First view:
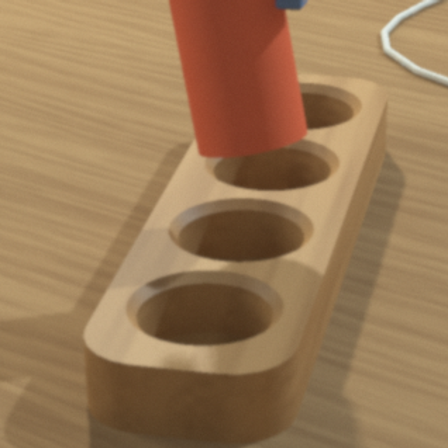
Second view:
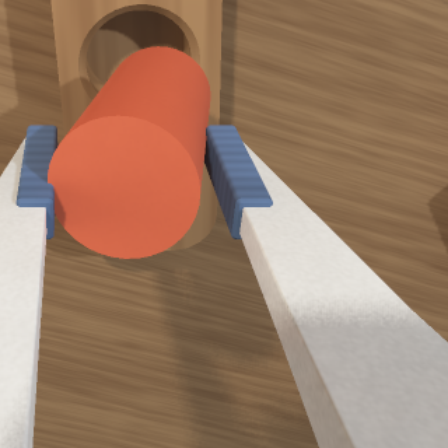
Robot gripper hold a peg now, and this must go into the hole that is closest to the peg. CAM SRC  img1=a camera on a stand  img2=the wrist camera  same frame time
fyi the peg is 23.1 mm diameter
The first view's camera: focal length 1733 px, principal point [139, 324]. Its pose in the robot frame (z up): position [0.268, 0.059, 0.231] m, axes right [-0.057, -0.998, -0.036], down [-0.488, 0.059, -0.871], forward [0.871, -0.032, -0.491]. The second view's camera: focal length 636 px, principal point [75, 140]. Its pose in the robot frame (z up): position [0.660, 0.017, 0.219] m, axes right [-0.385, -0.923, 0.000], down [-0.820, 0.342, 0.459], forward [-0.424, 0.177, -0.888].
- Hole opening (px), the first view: [241, 228]
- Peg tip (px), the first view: [252, 142]
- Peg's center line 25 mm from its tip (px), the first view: [230, 24]
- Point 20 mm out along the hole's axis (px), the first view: [240, 143]
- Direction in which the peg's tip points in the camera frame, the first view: [0.20, 0.94, 0.29]
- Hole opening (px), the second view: [139, 64]
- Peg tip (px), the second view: [159, 96]
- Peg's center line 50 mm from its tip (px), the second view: [126, 179]
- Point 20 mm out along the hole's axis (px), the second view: [146, 95]
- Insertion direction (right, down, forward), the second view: [0.00, -0.46, 0.89]
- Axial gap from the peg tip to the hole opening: 2.05 cm
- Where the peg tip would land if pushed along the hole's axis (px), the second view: [149, 64]
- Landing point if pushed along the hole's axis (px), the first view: [253, 230]

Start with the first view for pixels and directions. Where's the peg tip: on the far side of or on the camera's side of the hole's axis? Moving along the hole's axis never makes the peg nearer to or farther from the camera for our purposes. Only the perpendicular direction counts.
Camera's side

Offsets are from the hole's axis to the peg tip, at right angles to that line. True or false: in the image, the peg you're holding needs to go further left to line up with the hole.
True

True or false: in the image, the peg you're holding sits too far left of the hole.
False

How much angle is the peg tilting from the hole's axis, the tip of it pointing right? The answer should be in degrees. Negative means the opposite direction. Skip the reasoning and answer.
+10.0

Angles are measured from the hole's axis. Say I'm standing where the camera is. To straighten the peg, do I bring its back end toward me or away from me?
Toward

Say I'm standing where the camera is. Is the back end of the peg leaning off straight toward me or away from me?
Away

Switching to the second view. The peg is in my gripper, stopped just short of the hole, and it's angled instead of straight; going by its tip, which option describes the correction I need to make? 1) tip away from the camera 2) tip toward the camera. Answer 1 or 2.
2

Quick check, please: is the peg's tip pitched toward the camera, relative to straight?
No
